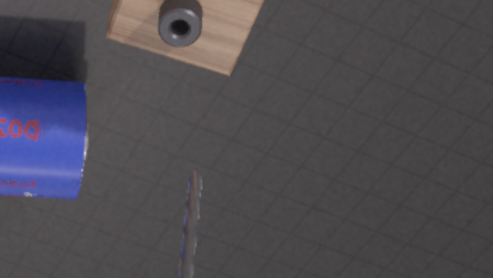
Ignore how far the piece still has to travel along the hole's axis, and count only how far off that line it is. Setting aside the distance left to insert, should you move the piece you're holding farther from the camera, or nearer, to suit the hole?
Nearer

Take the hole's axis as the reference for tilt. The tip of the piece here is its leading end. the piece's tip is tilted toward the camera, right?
yes

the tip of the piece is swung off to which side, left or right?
right

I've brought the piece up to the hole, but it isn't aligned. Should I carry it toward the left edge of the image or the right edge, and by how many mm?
The left edge, 4.2 mm

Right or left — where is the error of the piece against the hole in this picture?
Right

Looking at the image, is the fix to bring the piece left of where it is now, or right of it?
The fix is to bring it left.
